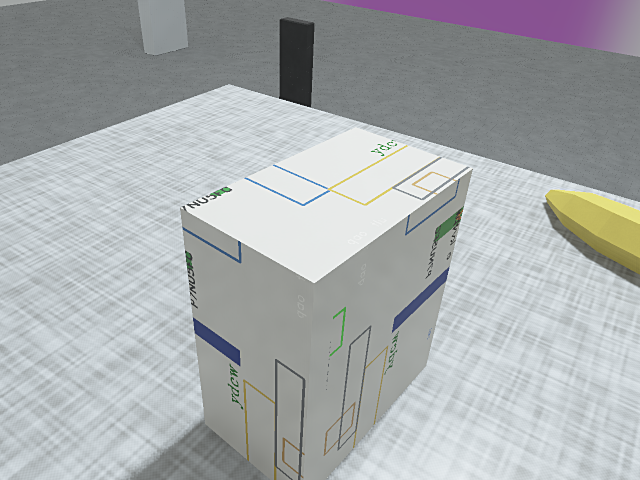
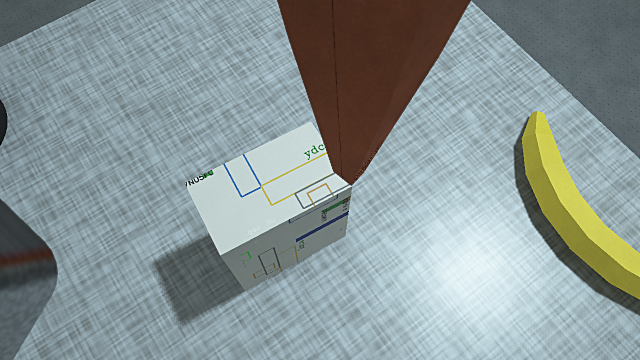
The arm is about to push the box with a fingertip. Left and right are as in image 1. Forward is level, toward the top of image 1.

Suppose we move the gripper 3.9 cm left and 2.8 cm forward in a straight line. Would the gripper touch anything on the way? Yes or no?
No
